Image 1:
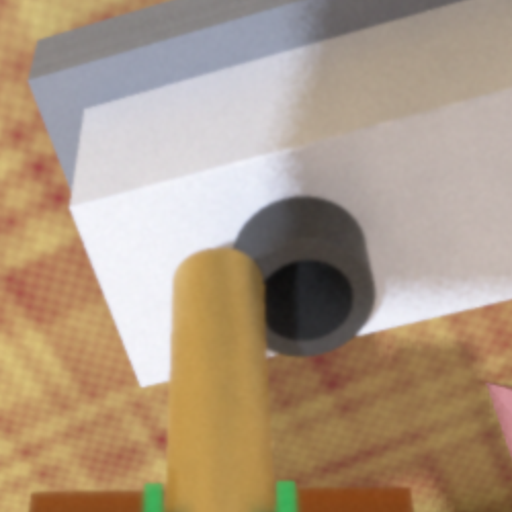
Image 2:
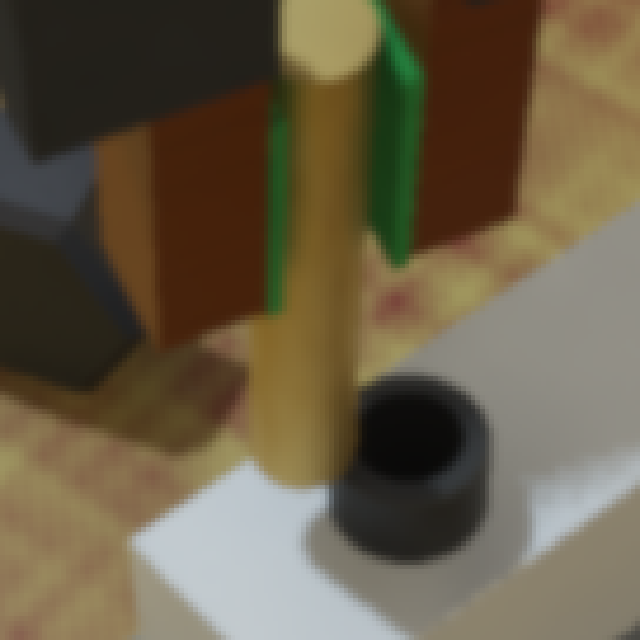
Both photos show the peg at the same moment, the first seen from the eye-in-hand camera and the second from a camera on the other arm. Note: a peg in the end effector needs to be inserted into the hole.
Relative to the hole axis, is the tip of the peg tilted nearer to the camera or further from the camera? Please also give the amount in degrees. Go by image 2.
6° further
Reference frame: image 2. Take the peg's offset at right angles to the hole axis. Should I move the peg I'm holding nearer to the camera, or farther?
I should move it farther.
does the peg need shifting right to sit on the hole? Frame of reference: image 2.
yes
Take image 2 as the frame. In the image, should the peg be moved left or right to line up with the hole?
Right
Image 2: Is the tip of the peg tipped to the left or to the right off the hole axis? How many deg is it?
2° left
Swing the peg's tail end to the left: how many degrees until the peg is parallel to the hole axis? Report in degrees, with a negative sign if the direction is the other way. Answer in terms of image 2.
2
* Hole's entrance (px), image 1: (305, 301)
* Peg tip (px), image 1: (217, 284)
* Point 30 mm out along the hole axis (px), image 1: (328, 468)
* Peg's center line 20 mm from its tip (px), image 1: (218, 405)
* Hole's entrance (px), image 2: (409, 437)
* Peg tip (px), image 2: (301, 445)
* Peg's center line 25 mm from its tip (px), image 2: (305, 304)
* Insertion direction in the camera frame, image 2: [0.01, 0.51, 0.86]
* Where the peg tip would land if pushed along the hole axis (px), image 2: (301, 449)
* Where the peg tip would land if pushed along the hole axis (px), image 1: (217, 280)
